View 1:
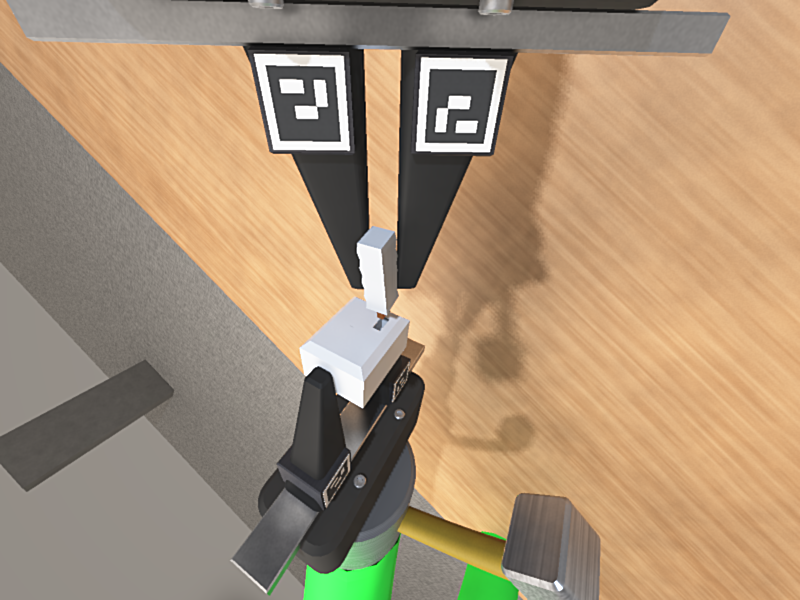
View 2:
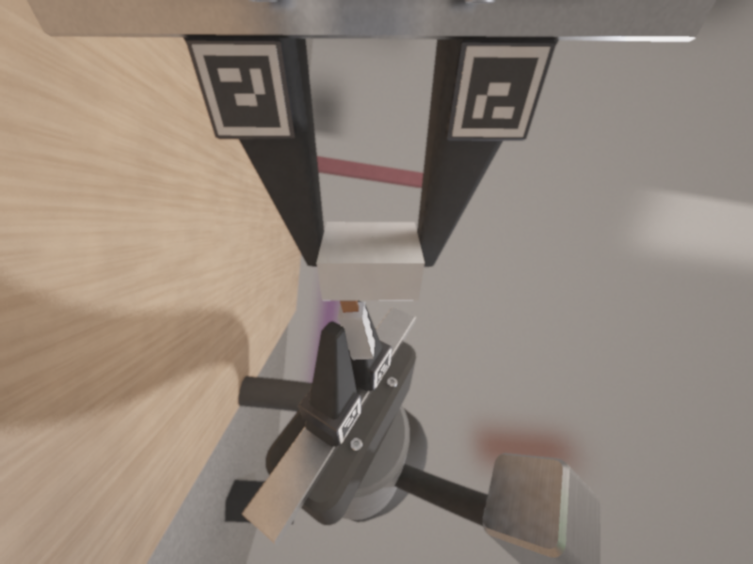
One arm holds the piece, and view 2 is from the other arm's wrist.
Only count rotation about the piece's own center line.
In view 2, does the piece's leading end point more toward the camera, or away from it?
Toward
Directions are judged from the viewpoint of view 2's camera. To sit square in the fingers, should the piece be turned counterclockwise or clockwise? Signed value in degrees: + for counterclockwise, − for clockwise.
-27
